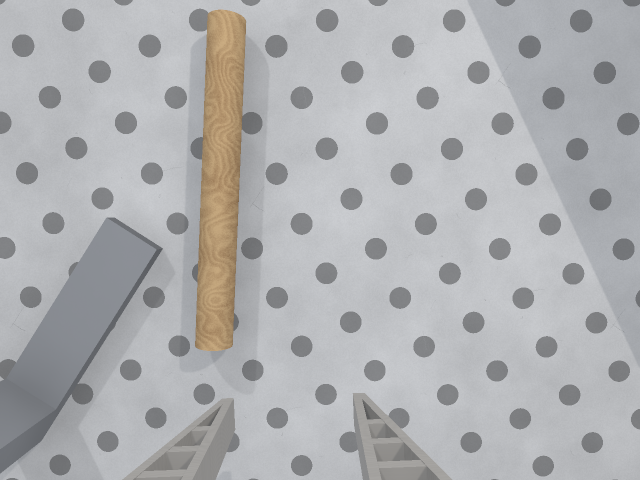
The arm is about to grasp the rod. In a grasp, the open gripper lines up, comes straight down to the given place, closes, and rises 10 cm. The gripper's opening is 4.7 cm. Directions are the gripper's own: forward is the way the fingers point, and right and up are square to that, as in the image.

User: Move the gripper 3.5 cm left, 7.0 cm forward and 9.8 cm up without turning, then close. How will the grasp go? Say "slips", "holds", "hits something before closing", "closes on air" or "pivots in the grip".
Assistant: holds
